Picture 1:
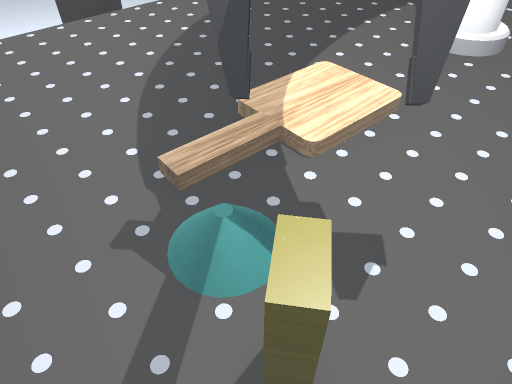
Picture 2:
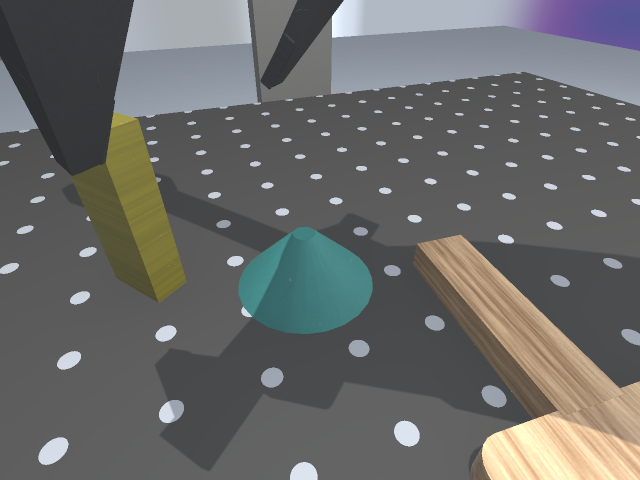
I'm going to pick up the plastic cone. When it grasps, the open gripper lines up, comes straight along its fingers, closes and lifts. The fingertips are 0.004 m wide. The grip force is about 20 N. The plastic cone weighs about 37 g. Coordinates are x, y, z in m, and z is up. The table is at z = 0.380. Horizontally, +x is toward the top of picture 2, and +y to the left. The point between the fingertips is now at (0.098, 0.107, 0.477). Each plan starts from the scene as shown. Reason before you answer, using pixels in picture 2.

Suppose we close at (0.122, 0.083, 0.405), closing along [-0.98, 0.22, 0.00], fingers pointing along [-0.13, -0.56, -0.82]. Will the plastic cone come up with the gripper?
Open fingertips: (279, 313) and (316, 222)
Their height above the table: 0.025 m
Way in: clear.
The fingers overlap it by 0.007 m from their tips.
They meet a corner or a slope.
That's too steep for friction to hold.
Answer: No.

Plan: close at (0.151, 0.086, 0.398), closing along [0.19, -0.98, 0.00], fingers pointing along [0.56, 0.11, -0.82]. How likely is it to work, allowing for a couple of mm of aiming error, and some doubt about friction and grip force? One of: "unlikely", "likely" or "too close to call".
Open fingertips: (237, 242) and (356, 228)
Their height above the table: 0.018 m
Way in: clear.
The fingers overlap it by 0.016 m from their tips.
They meet a corner or a slope.
That's too steep for friction to hold.
Answer: unlikely
